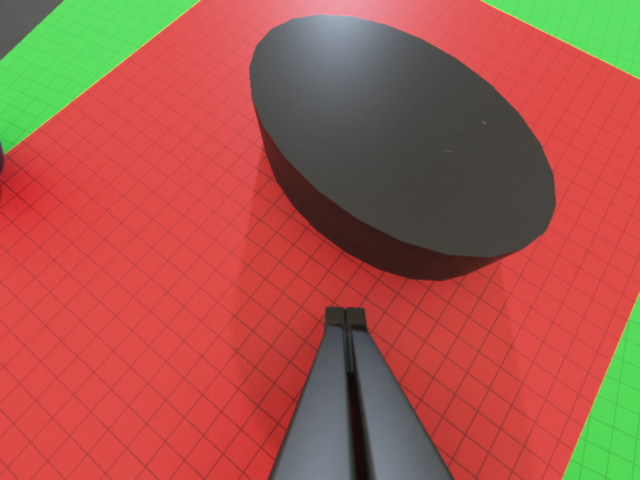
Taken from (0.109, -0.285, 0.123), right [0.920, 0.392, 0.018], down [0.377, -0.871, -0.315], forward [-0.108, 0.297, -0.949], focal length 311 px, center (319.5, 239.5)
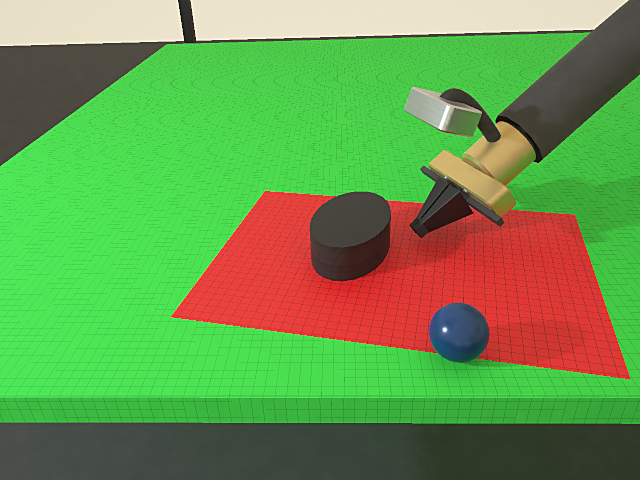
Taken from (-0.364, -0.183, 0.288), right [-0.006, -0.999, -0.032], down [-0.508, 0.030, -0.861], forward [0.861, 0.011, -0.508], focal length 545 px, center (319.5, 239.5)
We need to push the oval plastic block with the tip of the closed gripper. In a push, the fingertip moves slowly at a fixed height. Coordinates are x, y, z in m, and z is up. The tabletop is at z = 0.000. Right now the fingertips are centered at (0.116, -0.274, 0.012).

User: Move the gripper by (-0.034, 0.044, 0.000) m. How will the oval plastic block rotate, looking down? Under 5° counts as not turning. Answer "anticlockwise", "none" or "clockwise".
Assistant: clockwise

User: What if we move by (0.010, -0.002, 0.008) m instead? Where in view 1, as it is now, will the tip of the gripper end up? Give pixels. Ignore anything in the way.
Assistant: (373, 335)

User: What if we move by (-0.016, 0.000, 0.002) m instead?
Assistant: (301, 300)

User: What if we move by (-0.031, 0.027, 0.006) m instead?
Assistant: (294, 215)
